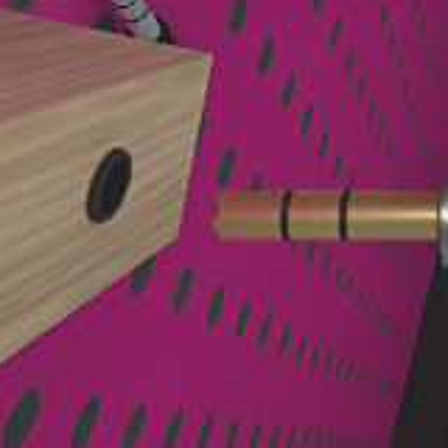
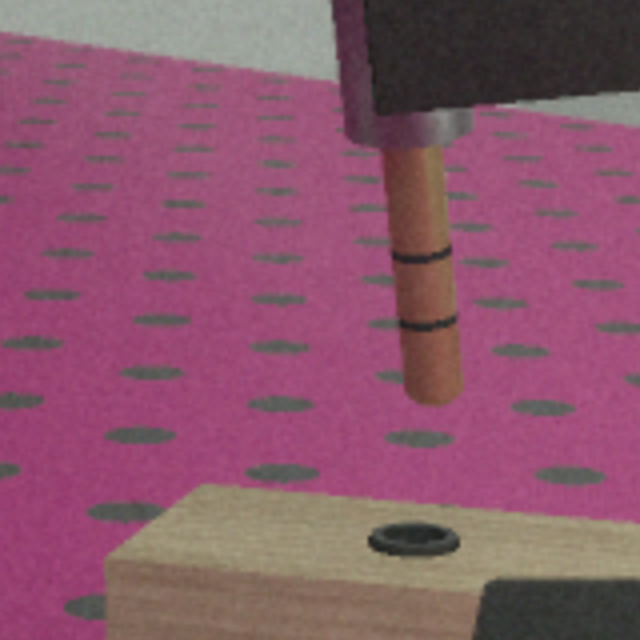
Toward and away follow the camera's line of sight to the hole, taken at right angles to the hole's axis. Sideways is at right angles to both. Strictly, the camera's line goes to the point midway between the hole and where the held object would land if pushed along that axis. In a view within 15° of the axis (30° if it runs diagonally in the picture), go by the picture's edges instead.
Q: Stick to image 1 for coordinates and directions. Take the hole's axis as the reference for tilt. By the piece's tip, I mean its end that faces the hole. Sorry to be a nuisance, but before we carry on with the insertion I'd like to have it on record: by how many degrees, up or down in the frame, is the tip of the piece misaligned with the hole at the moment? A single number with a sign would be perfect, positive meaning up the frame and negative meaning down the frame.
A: -12°
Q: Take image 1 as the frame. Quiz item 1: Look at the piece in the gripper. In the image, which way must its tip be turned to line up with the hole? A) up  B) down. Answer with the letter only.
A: A
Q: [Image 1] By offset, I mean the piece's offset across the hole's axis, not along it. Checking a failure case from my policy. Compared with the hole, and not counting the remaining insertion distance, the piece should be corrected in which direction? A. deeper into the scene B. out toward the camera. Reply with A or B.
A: A
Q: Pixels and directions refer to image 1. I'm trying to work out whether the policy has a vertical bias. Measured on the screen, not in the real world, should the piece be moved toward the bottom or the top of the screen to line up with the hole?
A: Top
